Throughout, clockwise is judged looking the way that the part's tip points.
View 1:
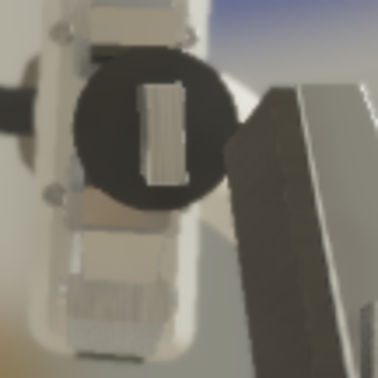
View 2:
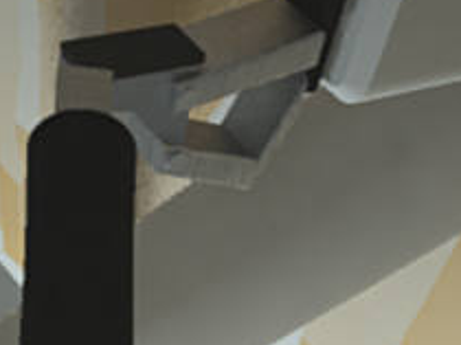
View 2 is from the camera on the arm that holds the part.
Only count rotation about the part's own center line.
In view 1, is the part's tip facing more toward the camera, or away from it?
toward

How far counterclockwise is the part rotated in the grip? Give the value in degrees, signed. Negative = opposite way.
-4.8
